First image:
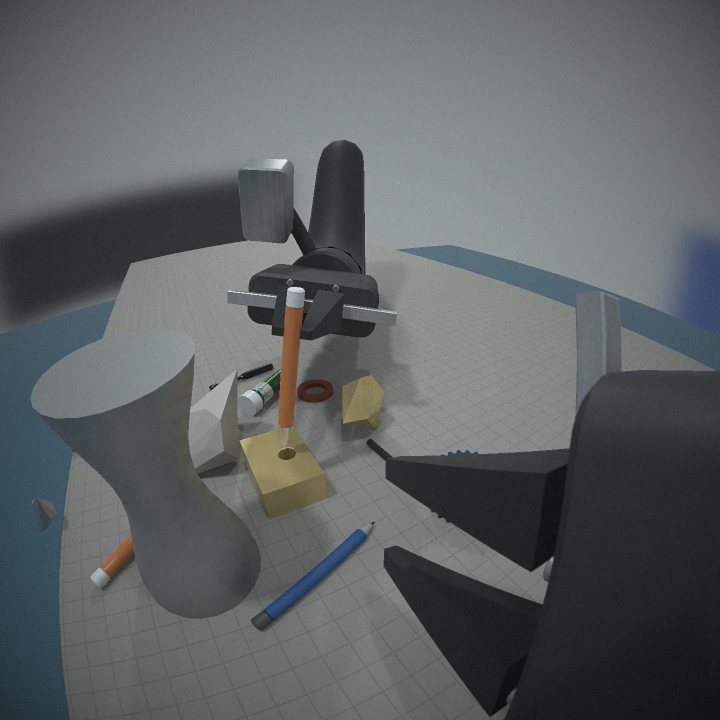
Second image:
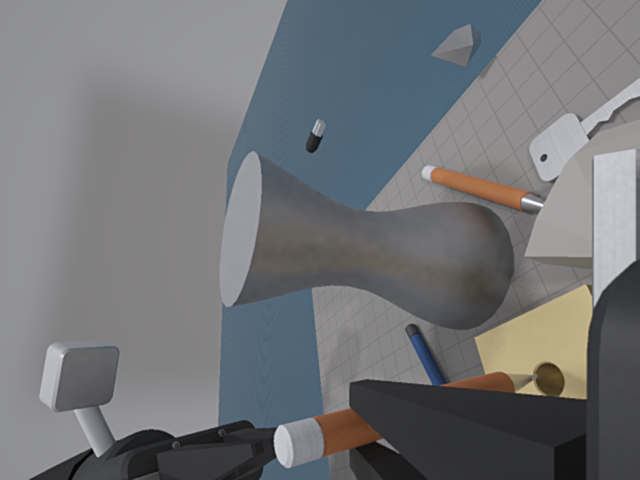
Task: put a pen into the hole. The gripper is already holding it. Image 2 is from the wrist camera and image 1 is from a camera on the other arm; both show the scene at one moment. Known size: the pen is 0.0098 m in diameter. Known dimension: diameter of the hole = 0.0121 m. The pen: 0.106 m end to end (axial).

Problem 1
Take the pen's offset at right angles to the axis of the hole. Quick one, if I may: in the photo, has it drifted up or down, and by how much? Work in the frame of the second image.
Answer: Up, 1.1 mm
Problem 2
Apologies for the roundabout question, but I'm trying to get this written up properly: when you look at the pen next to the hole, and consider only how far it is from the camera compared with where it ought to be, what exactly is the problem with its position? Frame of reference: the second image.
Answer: It's too far from the camera
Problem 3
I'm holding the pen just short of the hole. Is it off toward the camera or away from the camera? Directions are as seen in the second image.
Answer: It's off away from the camera.
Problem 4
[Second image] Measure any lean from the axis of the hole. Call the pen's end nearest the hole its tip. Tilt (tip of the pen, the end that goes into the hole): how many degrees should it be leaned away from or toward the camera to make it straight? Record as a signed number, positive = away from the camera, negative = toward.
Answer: -4°
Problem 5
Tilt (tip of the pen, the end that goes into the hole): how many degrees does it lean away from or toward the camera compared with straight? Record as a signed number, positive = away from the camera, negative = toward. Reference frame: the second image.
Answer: 4°
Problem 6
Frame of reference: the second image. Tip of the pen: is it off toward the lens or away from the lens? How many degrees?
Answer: Away from the lens, 4°
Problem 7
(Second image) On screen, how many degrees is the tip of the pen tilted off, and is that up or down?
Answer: 10°, up
